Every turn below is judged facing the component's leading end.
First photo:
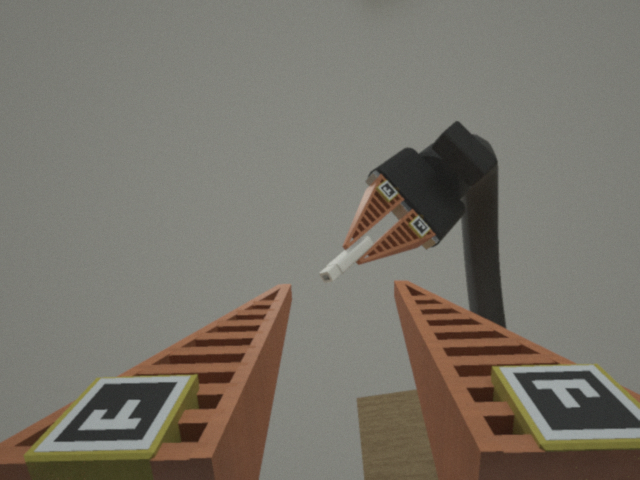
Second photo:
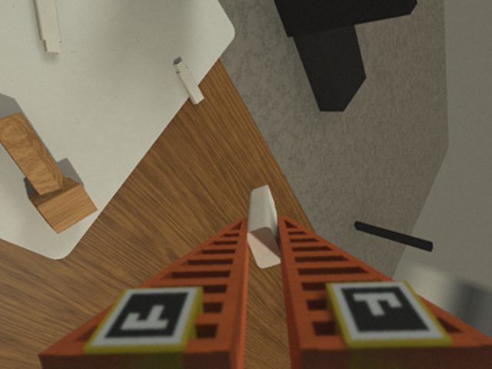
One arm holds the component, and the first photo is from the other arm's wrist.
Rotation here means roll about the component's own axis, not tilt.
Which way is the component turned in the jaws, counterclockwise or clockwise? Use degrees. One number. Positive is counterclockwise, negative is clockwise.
-18

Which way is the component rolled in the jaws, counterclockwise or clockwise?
clockwise
